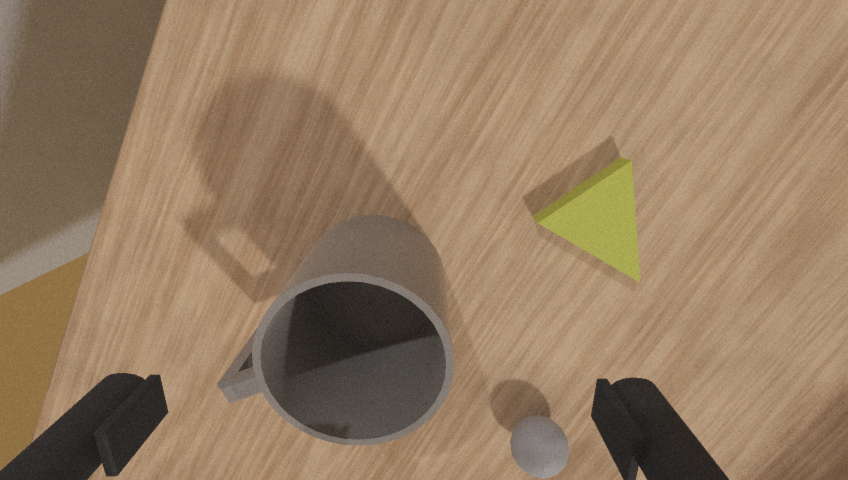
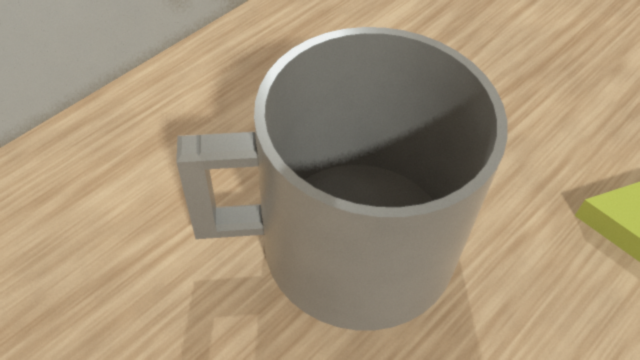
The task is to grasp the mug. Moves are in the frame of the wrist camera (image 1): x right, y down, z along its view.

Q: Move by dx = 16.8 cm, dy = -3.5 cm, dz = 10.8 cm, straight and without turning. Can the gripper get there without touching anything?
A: Yes.
